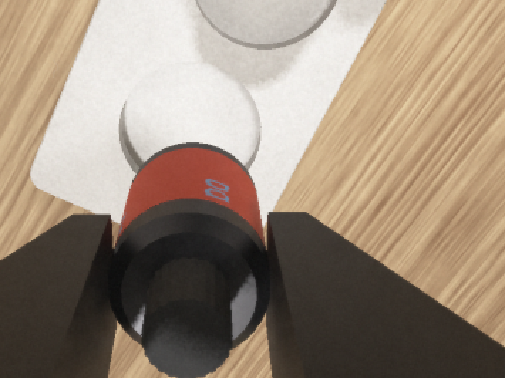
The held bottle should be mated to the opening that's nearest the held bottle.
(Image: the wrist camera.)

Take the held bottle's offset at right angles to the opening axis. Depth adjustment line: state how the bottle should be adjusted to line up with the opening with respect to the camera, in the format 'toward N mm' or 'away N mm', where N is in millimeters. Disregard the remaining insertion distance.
away 3 mm

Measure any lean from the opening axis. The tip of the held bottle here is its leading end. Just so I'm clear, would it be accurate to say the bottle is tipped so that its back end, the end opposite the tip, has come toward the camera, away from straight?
Yes

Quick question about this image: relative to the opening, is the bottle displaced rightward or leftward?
It's displaced rightward.
